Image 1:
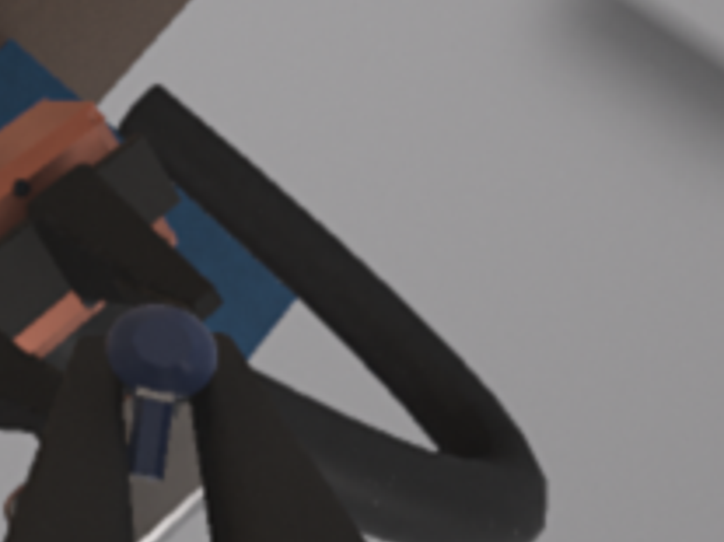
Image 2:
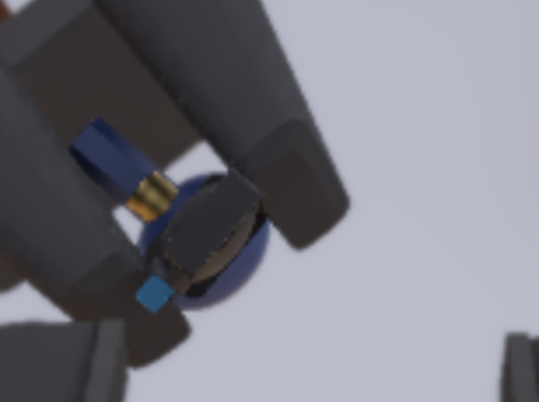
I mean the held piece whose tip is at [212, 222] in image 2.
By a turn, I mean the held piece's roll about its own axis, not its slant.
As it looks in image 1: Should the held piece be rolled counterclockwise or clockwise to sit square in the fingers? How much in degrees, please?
counterclockwise, 12°
